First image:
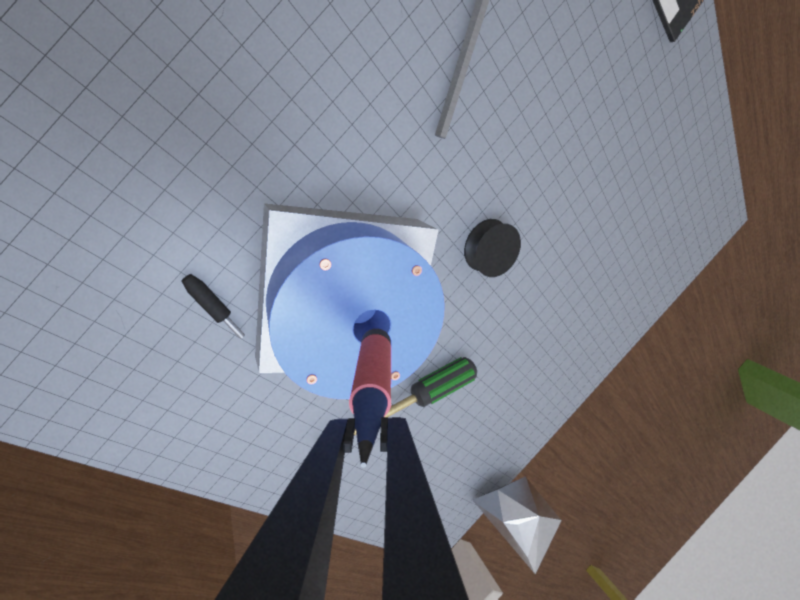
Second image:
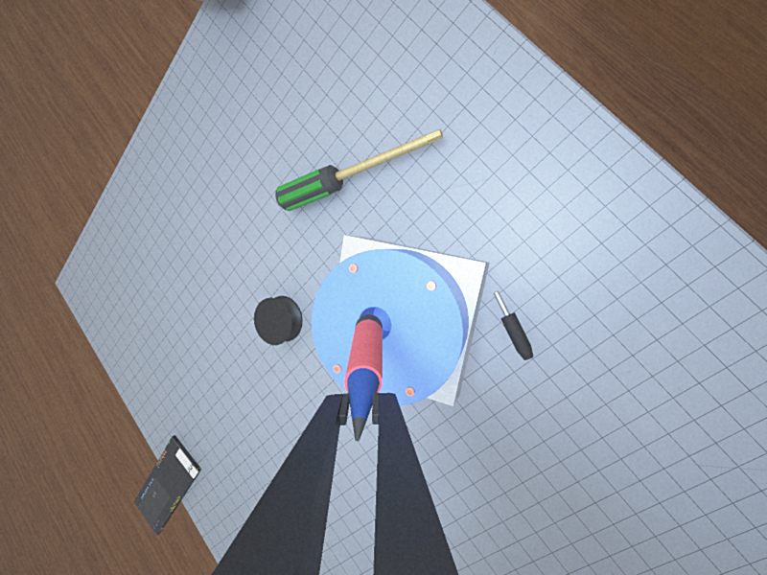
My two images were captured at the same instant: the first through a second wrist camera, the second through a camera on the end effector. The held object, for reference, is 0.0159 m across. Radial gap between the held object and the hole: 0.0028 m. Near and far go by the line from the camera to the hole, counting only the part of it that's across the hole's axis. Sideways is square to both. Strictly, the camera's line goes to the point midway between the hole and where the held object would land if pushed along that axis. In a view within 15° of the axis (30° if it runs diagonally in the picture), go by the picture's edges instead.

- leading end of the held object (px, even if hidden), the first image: (376, 341)
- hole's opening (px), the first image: (372, 327)
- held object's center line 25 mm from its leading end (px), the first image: (374, 361)
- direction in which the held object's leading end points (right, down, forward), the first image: [-0.02, -0.27, 0.96]
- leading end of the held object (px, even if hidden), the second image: (369, 326)
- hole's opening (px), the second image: (374, 324)
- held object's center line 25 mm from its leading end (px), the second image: (367, 344)
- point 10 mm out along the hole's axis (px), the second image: (368, 327)
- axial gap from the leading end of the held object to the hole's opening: 13.1 mm
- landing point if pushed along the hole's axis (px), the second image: (376, 322)
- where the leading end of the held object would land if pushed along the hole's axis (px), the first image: (369, 330)
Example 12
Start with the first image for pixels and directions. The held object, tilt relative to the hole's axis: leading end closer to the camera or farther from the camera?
farther
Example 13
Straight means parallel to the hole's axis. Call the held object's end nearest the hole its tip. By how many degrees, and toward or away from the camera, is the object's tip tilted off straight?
17 degrees, away from the camera.
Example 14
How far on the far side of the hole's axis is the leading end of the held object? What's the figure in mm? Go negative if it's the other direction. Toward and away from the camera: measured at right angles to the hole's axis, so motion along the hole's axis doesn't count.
0.7
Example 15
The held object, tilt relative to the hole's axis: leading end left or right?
right
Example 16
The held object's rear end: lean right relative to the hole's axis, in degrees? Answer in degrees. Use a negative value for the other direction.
-13
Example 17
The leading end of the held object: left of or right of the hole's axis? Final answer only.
left
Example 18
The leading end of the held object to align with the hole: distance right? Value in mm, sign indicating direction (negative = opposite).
2.1
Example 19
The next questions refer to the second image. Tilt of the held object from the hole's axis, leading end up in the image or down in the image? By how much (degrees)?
18° up
